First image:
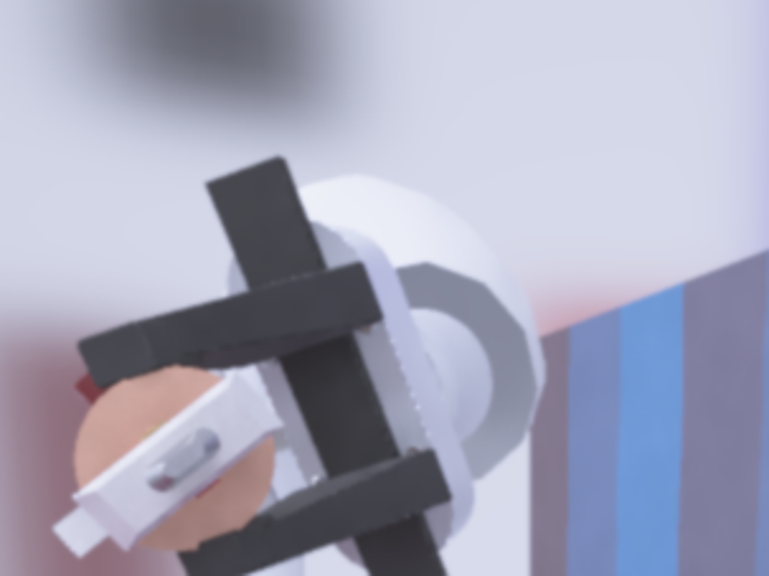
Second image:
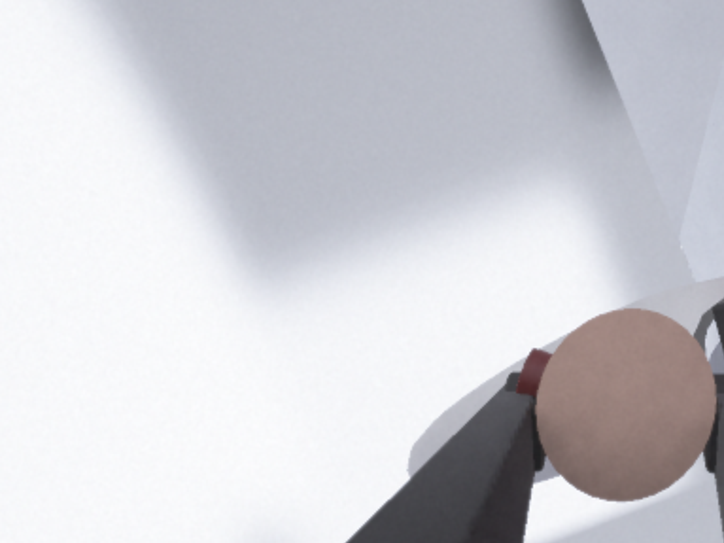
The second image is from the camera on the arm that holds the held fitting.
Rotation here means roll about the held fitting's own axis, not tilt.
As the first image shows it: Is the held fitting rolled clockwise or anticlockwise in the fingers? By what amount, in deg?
anticlockwise, 19°
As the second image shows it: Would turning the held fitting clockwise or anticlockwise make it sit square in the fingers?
anticlockwise
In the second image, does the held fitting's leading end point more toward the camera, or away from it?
away
